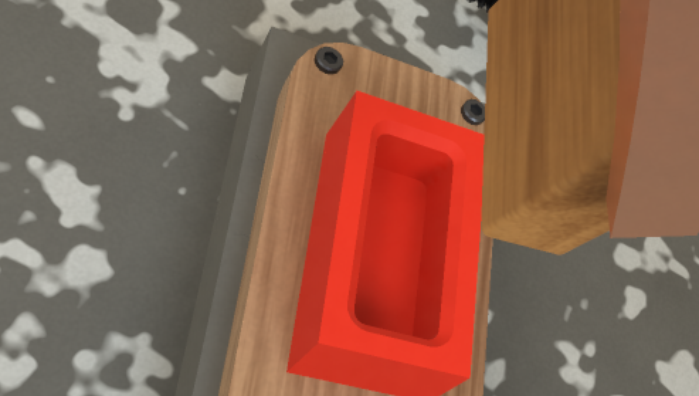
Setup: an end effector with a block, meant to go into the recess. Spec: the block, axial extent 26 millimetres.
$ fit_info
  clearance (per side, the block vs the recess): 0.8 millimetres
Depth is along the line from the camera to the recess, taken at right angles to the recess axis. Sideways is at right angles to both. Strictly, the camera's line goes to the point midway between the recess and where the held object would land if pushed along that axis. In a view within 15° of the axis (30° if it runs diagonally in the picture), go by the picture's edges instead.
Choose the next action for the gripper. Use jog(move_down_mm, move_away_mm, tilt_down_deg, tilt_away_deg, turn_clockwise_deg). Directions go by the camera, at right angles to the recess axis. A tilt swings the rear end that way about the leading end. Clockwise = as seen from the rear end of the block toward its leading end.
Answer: jog(-0.9, 1.3, -5, 1, 4)
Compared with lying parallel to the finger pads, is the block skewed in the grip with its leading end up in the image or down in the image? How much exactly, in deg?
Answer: 8° up
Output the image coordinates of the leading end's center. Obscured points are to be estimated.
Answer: (524, 128)
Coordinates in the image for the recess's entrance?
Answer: (411, 228)
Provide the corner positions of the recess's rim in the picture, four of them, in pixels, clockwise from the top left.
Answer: (382, 125), (458, 151), (442, 339), (356, 317)
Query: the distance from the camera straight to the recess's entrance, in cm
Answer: 13.1 cm
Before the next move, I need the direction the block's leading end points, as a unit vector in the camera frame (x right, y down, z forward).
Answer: [-0.51, 0.31, 0.80]
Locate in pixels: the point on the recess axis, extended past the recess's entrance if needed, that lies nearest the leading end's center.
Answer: (524, 117)
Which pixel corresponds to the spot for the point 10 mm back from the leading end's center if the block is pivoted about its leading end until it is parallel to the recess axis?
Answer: (572, 82)
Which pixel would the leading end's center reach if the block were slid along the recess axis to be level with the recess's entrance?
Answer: (410, 238)
